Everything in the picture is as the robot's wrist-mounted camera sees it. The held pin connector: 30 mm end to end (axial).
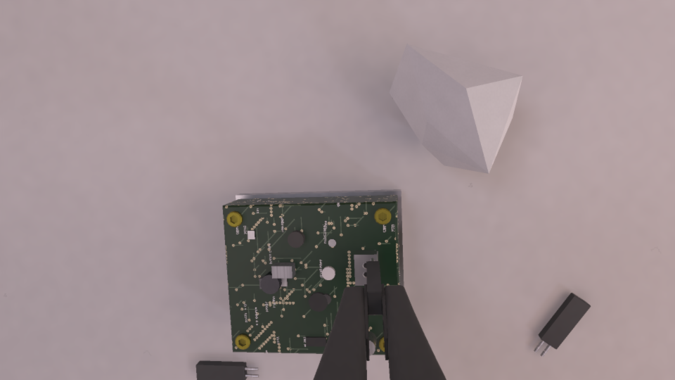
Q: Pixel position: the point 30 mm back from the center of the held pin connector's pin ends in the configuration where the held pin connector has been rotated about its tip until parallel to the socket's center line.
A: (366, 290)

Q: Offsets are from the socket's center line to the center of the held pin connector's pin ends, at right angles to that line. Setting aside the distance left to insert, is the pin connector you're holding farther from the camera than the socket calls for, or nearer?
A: Nearer

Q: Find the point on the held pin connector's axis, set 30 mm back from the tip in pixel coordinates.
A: (374, 303)

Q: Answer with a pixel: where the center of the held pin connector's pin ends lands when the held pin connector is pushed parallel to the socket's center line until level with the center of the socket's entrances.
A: (374, 258)

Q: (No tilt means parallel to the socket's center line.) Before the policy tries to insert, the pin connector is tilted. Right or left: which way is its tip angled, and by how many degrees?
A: Left, 7 degrees

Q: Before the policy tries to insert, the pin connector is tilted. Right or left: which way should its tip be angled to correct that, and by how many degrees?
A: Right, 7 degrees

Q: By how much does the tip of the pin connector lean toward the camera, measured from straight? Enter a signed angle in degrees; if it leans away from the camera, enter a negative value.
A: 6°

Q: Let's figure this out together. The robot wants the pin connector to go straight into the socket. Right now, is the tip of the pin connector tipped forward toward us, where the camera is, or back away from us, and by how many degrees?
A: Forward toward us, 6 degrees.

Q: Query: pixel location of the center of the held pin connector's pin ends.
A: (372, 264)

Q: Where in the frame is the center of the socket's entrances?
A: (365, 270)

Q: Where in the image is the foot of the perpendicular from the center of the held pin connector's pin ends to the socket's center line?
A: (364, 276)

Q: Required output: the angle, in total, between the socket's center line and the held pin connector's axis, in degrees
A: 9°
